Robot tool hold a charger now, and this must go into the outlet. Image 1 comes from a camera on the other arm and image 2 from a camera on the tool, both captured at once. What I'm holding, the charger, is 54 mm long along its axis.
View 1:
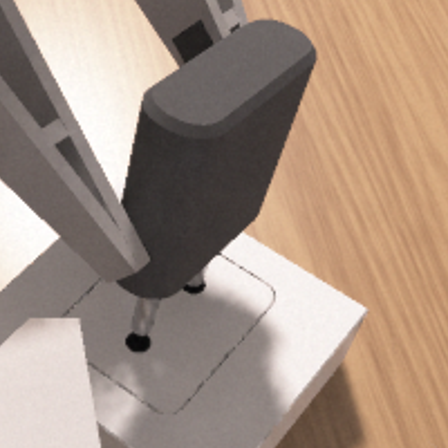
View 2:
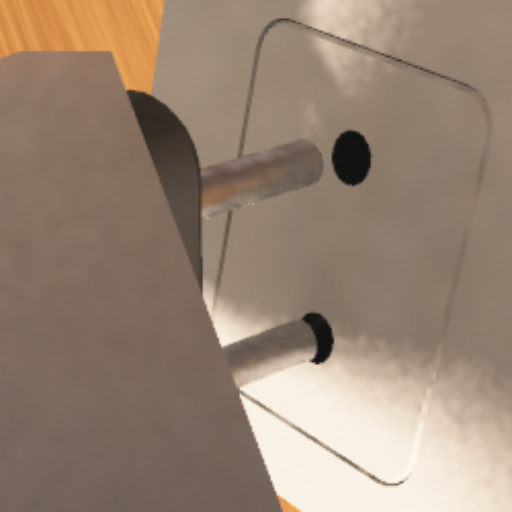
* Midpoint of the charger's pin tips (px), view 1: (167, 303)
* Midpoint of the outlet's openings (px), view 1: (166, 312)
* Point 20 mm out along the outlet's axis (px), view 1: (175, 251)
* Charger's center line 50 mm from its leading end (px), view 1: (231, 88)
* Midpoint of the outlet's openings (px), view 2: (332, 250)
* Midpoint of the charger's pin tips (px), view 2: (308, 252)
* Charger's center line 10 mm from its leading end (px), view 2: (228, 279)
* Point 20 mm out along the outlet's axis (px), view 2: (174, 270)
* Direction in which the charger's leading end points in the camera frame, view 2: [0.79, -0.30, 0.53]
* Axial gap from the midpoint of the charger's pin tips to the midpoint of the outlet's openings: 3.2 mm
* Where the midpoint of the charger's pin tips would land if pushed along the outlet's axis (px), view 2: (332, 249)
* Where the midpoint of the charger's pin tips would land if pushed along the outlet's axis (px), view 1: (166, 312)
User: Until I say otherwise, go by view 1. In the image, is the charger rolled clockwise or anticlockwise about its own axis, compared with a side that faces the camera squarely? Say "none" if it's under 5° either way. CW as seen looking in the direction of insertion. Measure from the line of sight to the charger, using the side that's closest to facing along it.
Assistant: Clockwise
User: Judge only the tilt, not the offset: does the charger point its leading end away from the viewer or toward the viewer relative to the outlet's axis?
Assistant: Toward
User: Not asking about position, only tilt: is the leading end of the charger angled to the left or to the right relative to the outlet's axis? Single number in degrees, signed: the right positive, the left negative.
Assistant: -6
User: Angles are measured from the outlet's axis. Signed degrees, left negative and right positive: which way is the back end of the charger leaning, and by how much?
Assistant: +6°
